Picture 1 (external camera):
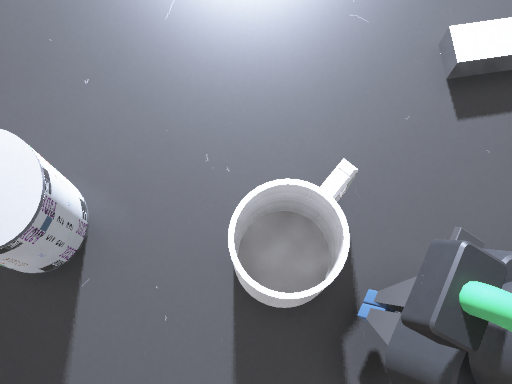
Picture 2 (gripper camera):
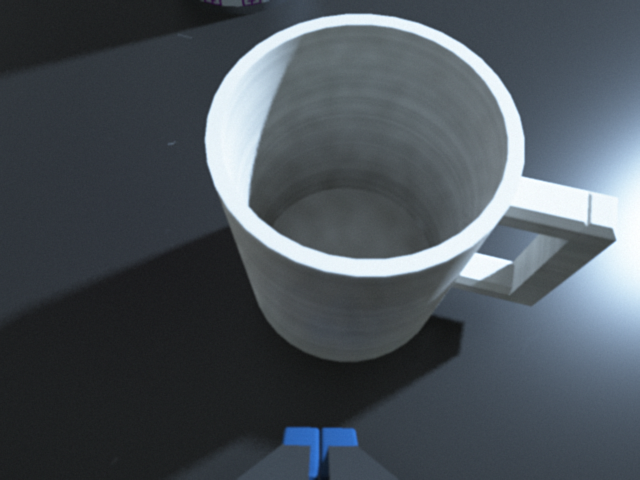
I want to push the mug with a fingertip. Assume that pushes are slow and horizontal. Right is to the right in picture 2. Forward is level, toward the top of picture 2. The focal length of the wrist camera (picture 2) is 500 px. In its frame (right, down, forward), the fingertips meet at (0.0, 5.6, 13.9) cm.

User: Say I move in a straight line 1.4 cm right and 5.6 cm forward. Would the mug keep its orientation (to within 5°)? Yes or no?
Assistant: Yes

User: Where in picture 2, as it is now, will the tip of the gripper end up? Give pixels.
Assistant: (362, 257)

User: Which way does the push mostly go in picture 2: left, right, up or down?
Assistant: up

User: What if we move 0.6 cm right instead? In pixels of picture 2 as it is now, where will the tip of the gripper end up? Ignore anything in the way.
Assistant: (340, 442)

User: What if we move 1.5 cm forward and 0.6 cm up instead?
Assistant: (319, 381)

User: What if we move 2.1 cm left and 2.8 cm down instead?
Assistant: (255, 446)

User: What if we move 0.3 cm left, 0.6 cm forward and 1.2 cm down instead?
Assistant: (309, 423)

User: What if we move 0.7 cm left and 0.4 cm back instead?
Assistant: (294, 458)

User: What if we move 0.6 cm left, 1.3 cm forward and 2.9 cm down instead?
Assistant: (301, 405)
